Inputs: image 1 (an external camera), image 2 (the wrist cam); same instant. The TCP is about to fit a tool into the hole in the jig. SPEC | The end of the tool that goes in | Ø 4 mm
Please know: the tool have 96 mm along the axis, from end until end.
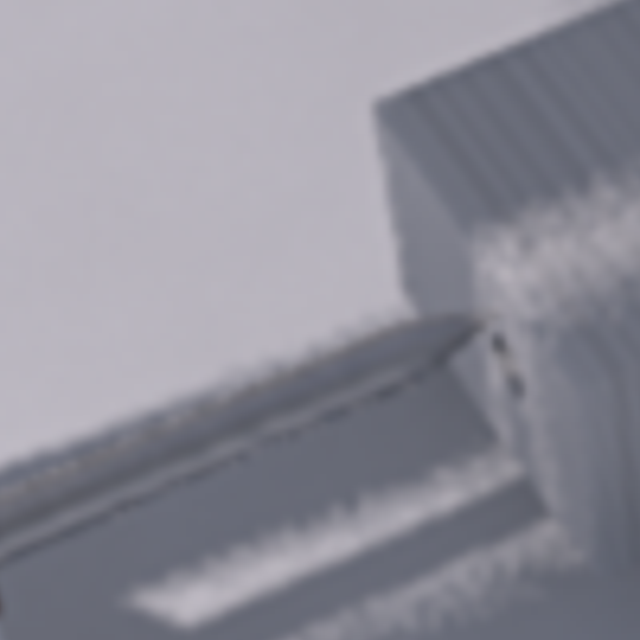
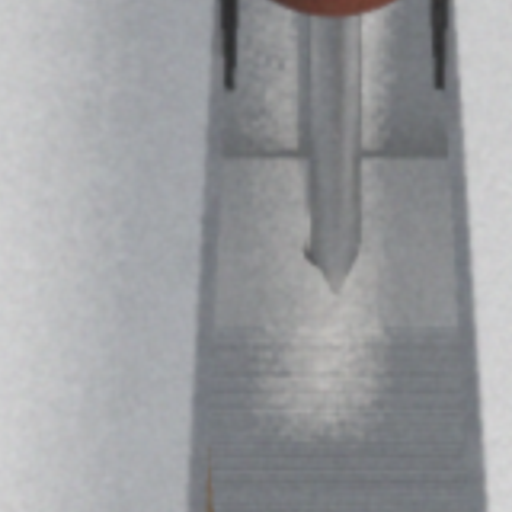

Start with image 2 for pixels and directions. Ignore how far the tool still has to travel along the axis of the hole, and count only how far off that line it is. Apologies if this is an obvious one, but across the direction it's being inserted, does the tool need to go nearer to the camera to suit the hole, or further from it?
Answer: further
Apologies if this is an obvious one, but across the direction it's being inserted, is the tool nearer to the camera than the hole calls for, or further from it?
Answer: nearer
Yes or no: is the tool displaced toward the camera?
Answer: Yes
